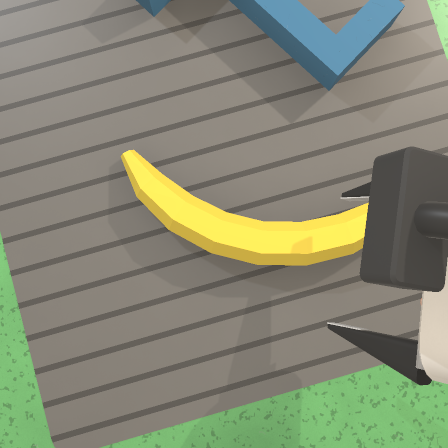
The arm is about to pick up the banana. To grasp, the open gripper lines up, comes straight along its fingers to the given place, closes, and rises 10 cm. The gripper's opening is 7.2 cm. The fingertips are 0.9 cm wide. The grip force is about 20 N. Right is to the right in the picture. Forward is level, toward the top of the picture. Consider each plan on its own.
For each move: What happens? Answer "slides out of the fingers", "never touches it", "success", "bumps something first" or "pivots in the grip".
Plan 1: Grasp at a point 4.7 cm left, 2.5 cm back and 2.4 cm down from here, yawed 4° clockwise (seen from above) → bumps something first
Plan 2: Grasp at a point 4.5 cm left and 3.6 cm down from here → success
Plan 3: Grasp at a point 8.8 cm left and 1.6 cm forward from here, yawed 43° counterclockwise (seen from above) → never touches it
